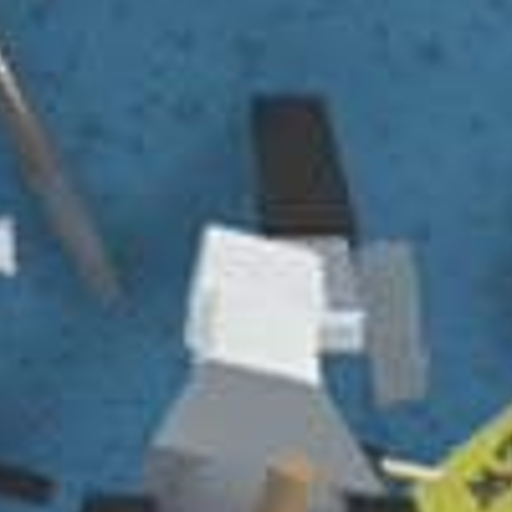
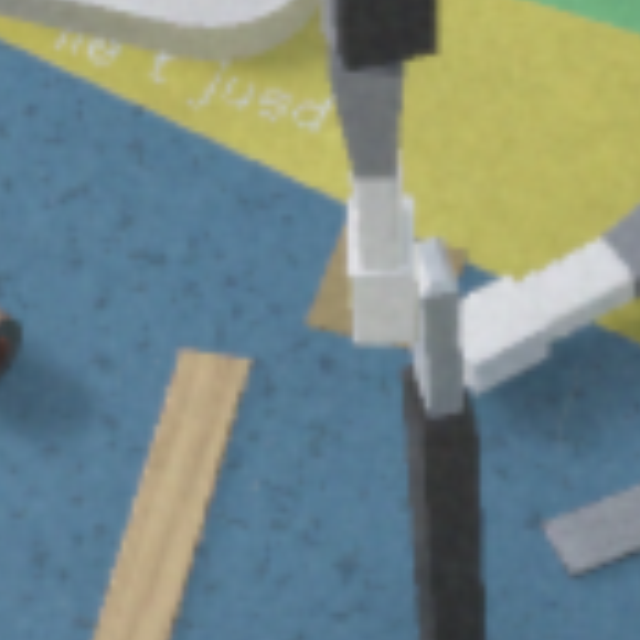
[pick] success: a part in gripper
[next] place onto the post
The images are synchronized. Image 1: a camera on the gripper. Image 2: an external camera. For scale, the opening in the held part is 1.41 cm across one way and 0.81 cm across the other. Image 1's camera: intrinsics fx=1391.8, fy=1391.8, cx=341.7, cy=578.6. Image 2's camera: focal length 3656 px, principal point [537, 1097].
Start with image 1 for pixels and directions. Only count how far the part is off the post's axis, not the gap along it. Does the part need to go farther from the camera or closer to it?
Farther from the camera, by 13 mm.
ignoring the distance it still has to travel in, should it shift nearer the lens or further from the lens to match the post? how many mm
further from the lens, 13 mm
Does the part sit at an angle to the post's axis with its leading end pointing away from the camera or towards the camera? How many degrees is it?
0°
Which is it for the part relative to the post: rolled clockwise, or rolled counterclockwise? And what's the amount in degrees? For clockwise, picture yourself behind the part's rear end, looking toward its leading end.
14° clockwise
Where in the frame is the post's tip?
[322, 336]
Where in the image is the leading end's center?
[255, 274]
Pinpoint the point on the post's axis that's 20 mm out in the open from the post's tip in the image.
[331, 388]
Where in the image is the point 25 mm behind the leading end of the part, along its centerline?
[255, 337]
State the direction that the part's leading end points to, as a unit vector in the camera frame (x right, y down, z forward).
[-0.06, -0.53, 0.85]
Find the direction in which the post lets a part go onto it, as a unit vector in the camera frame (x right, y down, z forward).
[-0.07, -0.53, 0.85]
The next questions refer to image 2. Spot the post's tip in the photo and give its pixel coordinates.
[432, 261]
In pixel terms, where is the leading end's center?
[385, 305]
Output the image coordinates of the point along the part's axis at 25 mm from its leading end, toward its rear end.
[379, 218]
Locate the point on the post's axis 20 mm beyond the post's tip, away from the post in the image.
[428, 189]
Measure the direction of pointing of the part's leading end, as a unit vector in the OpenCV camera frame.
[0.00, 0.43, 0.90]
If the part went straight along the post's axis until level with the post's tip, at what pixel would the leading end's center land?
[386, 319]
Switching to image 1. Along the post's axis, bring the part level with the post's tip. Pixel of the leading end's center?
[254, 266]
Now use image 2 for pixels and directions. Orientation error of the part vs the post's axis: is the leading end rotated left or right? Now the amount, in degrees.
0°
